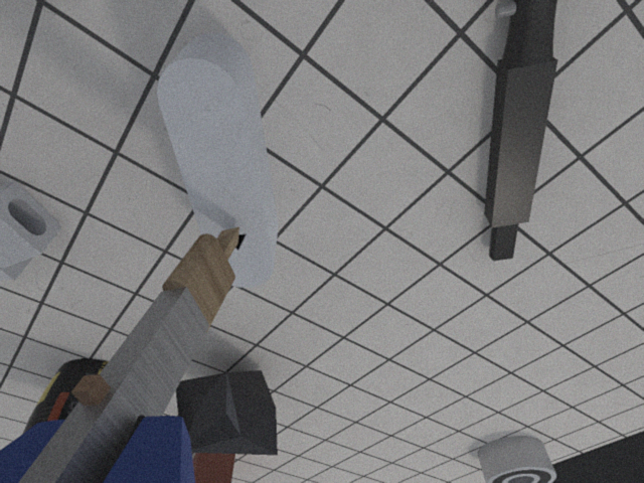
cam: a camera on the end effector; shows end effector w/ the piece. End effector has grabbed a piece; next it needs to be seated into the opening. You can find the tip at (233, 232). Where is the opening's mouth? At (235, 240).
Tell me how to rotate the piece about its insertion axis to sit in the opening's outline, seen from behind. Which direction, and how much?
Clockwise, 15 degrees
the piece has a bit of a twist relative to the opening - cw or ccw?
ccw
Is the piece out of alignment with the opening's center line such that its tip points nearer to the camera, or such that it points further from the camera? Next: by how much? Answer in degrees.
5 degrees further
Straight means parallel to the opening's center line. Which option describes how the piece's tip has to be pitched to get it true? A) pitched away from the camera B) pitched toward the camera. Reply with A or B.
B
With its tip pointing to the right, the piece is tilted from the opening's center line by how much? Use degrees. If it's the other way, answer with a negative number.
11
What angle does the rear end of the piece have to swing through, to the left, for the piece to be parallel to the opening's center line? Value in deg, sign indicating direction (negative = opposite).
-11
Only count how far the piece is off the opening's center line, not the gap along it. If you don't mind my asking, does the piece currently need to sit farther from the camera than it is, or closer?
farther
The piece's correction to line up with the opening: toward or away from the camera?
Away
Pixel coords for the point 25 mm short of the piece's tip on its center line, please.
(192, 298)
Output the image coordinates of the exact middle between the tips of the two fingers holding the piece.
(117, 425)
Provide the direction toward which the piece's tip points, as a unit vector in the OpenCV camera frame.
[0.14, -0.53, 0.84]
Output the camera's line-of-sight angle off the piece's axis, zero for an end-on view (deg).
36
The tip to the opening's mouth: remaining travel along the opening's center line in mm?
1.2 mm
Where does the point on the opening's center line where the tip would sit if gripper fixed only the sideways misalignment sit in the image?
(235, 243)
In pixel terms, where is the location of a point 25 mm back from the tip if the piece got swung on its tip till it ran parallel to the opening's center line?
(214, 312)
